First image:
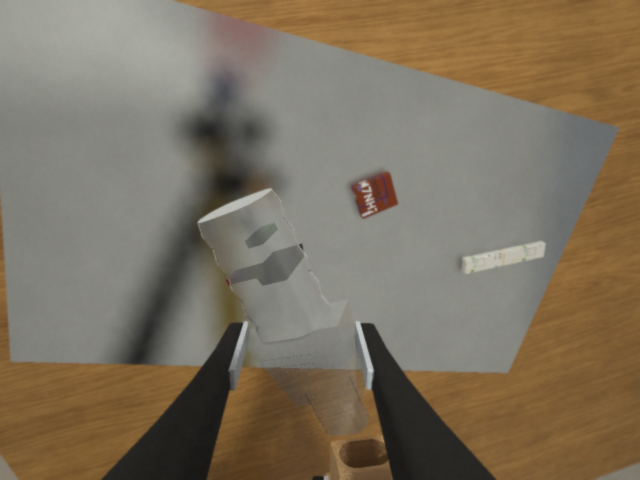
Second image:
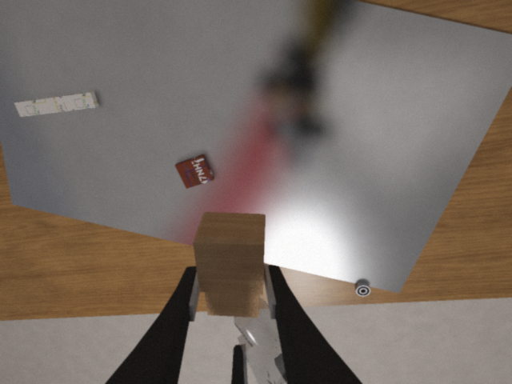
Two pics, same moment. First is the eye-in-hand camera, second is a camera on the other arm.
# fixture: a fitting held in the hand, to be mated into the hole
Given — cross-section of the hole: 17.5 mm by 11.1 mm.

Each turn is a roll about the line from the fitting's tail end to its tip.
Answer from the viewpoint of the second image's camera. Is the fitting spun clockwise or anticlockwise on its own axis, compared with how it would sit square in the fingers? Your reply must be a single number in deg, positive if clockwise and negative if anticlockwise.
-22
